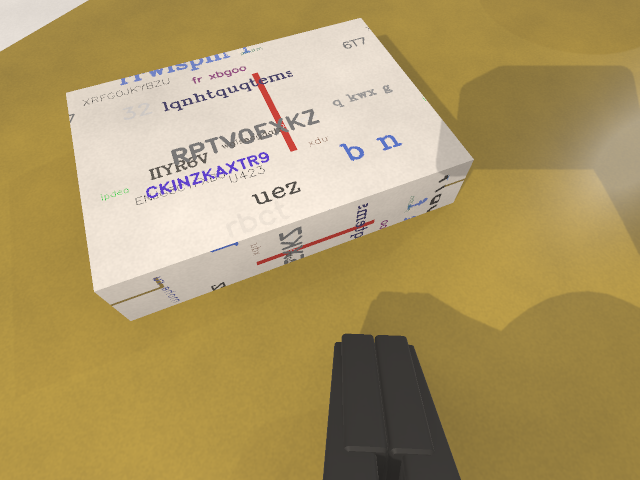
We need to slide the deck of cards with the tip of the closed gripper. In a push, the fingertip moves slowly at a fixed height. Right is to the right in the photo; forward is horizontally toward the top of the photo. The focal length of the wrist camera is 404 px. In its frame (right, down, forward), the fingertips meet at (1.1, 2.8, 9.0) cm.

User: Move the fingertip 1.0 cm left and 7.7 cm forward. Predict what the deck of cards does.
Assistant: It slides, and turns counterclockwise by about 35° (seen from above).
